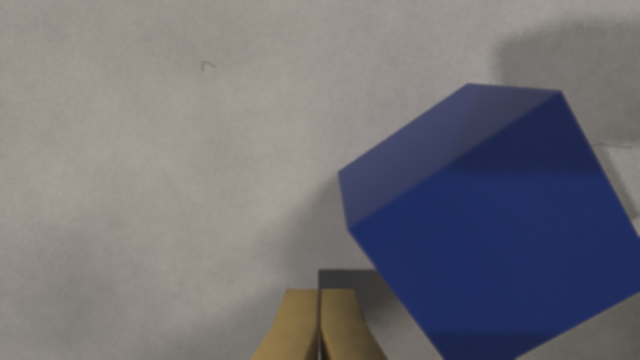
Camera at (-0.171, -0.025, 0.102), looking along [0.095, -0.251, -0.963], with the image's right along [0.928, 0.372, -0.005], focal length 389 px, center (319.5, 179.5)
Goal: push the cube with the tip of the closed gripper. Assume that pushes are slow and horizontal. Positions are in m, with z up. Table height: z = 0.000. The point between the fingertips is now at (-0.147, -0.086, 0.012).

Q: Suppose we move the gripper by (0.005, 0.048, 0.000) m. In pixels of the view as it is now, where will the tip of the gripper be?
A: (417, 169)

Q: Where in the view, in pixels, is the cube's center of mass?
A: (465, 214)

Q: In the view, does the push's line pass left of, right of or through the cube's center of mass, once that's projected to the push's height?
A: Left of it

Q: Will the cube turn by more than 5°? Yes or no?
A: Yes

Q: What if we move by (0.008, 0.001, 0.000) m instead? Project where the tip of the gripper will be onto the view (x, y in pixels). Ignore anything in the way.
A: (347, 332)

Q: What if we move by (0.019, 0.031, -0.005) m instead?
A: (429, 241)

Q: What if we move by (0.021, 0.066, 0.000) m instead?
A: (510, 125)

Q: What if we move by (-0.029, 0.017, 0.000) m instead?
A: (236, 230)
